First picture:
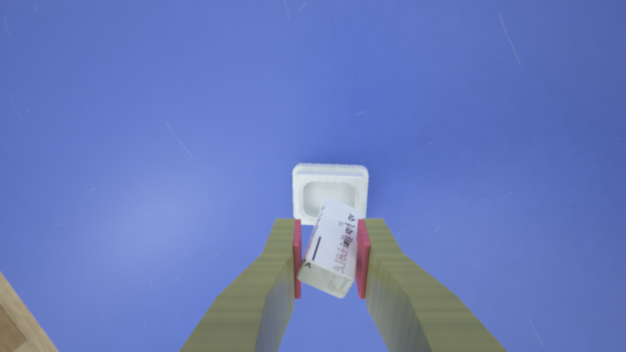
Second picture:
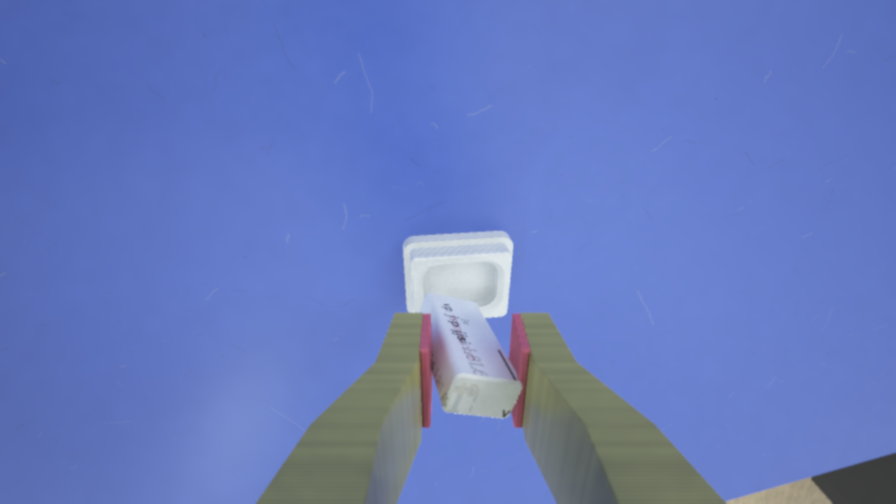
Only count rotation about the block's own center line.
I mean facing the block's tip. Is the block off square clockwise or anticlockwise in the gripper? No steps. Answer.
anticlockwise
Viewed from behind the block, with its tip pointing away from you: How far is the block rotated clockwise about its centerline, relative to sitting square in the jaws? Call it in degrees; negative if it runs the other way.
+19
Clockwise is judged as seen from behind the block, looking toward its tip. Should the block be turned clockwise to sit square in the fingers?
no
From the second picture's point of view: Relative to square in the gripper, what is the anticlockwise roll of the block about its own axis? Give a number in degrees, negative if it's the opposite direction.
-19
